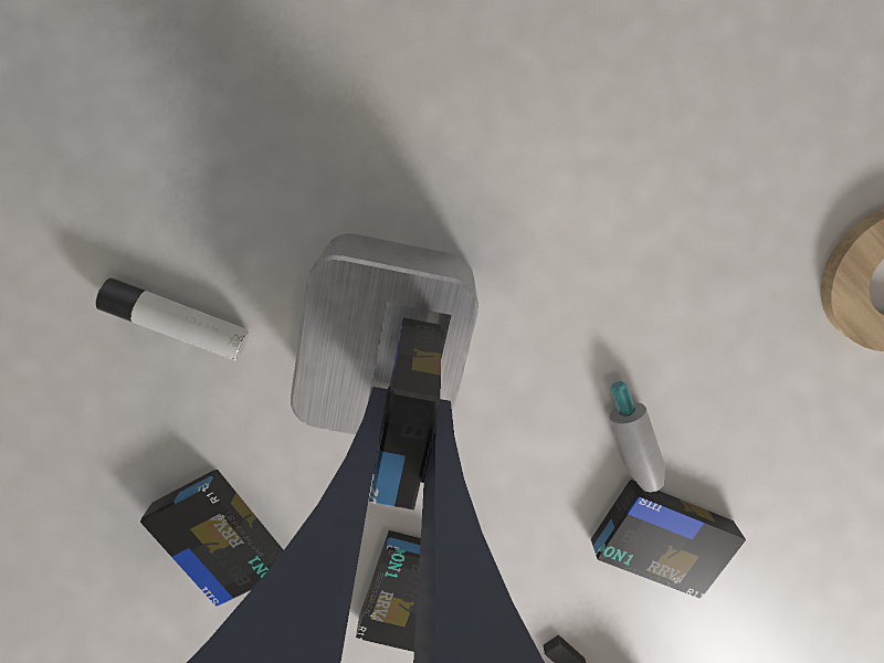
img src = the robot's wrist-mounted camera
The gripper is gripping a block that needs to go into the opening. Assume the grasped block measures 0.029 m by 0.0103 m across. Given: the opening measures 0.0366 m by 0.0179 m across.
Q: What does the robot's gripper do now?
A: It's lined up and straight, so guide it straight in.
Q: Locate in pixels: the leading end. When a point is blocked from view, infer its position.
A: [412, 367]
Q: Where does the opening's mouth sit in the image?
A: [406, 368]
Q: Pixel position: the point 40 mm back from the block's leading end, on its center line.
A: [404, 442]
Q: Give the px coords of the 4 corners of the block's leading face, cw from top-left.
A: [405, 319], [437, 325], [417, 412], [388, 407]
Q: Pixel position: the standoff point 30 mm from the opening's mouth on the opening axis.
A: [400, 420]
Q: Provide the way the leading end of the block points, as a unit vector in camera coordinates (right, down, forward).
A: [0.00, -0.36, 0.93]
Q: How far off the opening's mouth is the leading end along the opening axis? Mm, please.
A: 1.5 mm
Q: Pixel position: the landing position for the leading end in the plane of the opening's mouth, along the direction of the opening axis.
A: [412, 365]
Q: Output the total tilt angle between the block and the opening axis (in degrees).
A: 0 degrees
